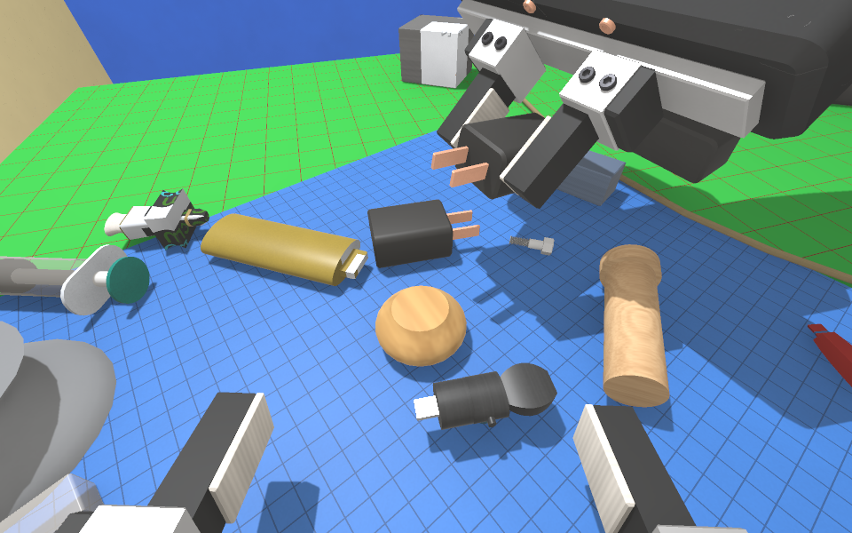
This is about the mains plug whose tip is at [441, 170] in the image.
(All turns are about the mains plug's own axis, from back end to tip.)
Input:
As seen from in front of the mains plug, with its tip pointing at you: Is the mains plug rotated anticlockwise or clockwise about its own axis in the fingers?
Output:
Clockwise

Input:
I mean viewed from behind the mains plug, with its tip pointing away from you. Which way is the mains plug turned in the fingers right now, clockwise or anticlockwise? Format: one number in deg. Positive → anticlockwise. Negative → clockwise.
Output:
4

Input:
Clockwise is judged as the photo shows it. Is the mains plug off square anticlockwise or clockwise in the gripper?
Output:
Clockwise
